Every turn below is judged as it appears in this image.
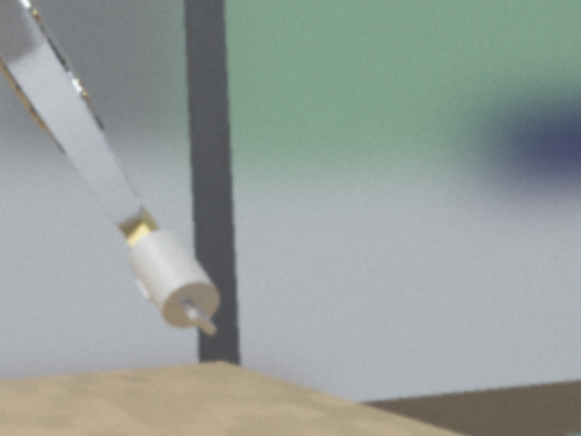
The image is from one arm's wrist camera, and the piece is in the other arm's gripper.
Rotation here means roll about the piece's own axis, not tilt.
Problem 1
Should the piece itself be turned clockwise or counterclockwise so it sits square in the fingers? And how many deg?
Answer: 10.8° clockwise
